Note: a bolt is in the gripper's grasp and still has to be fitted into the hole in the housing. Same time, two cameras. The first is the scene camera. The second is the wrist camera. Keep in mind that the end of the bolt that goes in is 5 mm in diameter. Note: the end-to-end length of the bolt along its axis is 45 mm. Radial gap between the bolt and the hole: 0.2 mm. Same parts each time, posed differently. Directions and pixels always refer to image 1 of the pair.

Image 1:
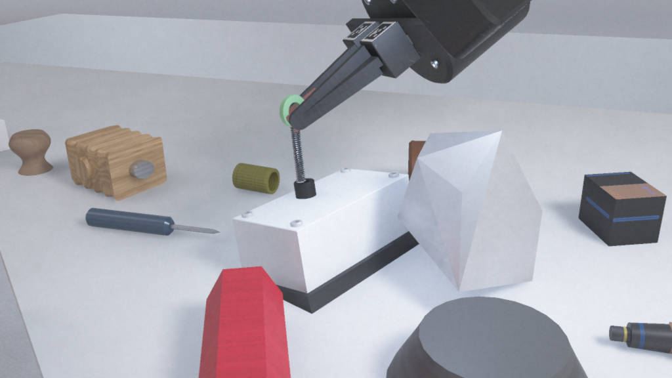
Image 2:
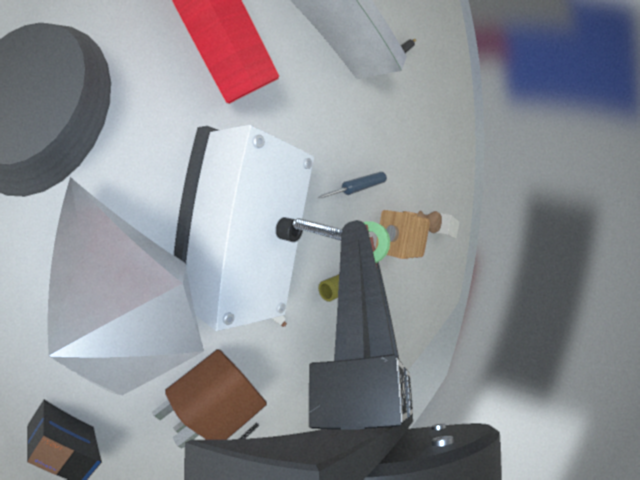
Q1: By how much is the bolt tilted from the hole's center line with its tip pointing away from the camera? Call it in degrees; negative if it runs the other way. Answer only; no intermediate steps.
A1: -1

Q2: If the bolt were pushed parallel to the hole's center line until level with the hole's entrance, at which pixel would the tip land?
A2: (301, 183)

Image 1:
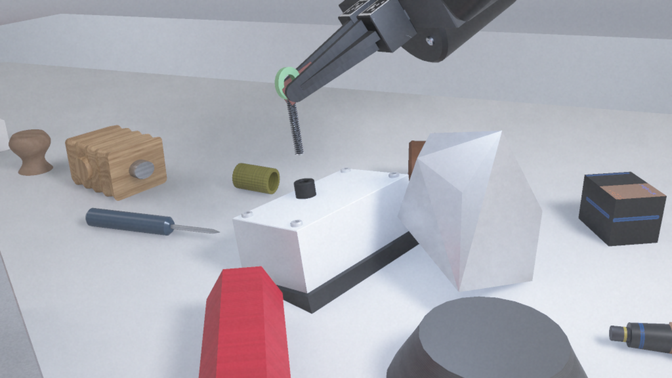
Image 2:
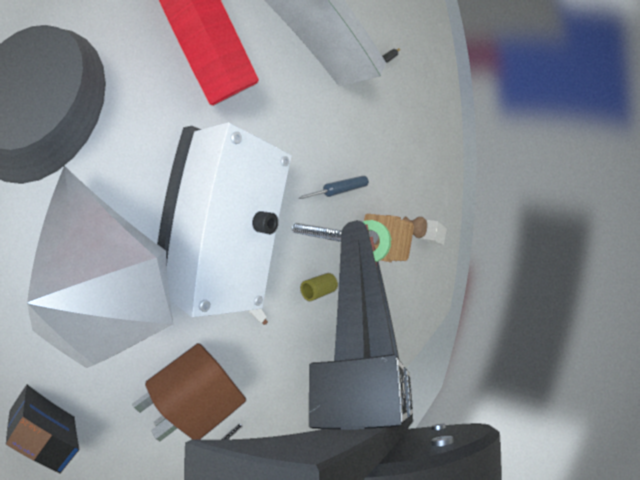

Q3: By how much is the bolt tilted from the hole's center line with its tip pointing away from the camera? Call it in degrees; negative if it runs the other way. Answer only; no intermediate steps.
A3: 0

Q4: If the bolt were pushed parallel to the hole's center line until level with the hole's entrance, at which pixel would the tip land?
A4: (303, 181)

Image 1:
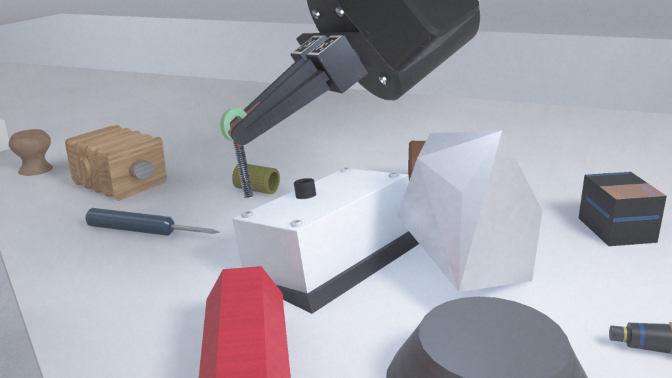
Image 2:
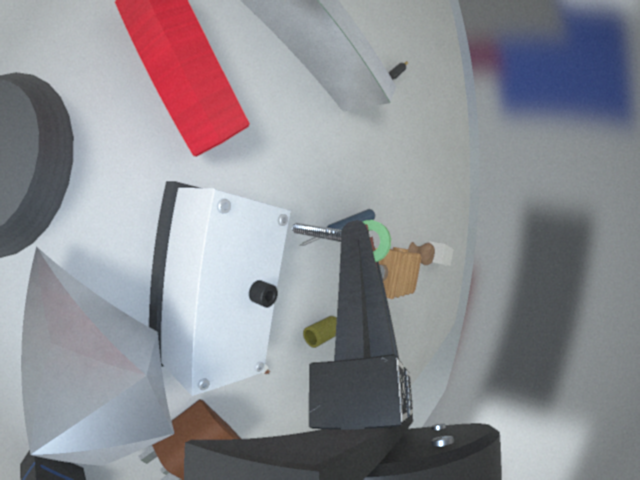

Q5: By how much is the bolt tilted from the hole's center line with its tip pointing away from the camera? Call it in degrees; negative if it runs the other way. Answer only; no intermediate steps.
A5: -1

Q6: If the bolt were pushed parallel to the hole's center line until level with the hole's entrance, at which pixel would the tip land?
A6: (249, 198)

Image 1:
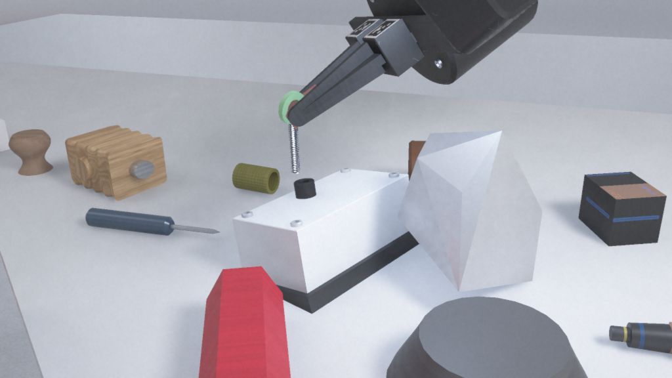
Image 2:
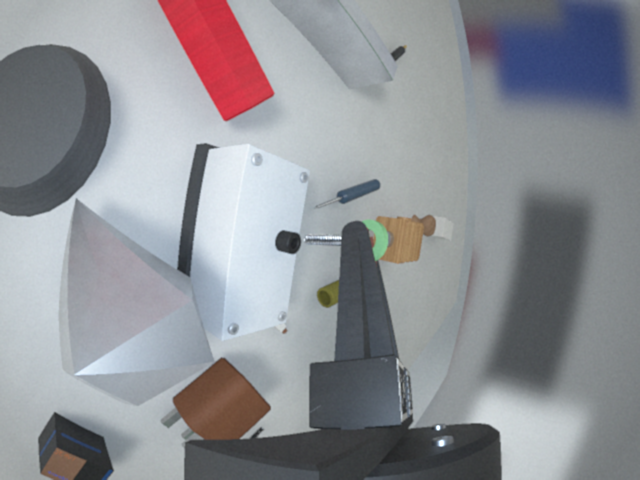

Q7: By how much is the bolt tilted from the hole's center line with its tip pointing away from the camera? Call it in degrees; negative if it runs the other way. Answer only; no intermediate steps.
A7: 17

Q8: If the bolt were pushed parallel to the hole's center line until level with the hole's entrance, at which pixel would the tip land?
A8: (297, 182)
